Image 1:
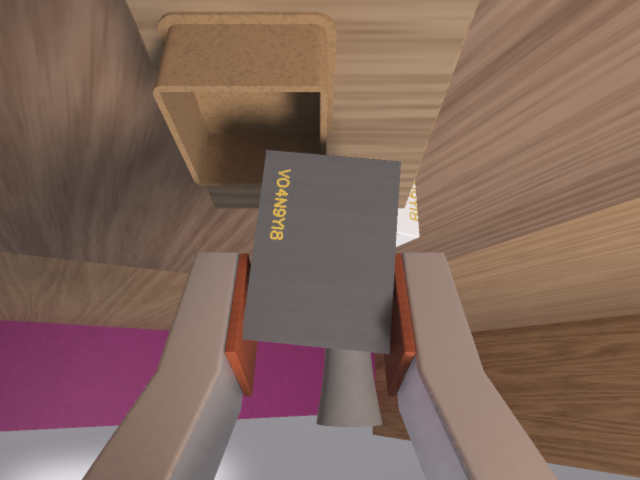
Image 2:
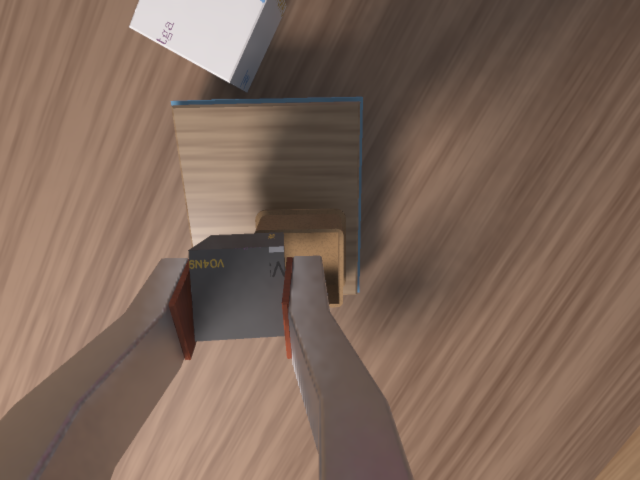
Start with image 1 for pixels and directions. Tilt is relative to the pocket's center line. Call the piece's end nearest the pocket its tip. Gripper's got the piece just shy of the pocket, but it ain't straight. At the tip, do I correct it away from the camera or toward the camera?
Away

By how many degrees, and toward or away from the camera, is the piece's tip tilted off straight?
15 degrees, toward the camera.

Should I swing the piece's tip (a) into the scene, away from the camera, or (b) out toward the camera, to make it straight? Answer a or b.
a

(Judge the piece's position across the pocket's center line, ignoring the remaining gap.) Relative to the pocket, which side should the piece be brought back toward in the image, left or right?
Left

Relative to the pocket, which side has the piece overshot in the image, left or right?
Right

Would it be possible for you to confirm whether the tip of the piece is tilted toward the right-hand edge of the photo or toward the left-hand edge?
It is tilted toward the right-hand edge.

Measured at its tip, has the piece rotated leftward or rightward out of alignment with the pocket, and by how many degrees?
Rightward, 4°

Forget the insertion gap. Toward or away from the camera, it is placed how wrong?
Too far away from the camera
